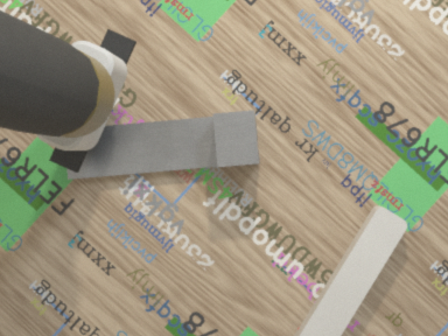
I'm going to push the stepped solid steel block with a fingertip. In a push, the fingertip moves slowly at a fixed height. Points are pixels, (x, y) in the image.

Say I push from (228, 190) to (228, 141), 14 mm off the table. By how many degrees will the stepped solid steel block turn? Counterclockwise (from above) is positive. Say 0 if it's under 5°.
23

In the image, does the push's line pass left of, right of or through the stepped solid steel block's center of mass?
Right of it

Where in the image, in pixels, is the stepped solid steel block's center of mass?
(193, 143)
